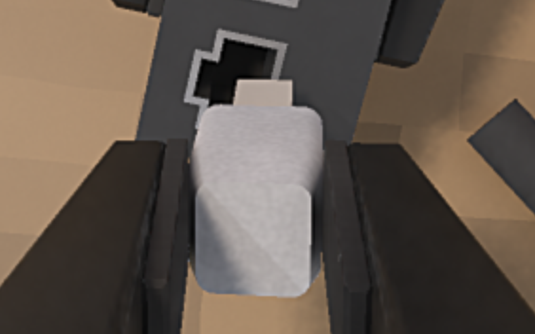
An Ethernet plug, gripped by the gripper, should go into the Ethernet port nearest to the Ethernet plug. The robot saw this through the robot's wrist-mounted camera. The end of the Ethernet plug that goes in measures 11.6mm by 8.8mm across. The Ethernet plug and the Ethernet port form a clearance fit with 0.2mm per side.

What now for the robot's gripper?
Tilt the Ethernet plug's tail end 2° right and 5° farther from the camera, pivoting on its tip. Twist it 12° clockwise, as seen from its tail end. Move the Ethernet plug 3.1 mm left and 2.3 mm closer to the camera. Then slide it straight in.
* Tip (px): (264, 124)
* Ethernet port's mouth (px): (240, 86)
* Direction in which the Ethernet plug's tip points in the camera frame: [0.15, -0.24, 0.96]
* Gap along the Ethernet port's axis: 6.9 mm
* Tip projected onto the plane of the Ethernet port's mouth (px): (264, 104)
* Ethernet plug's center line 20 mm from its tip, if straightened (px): (265, 195)
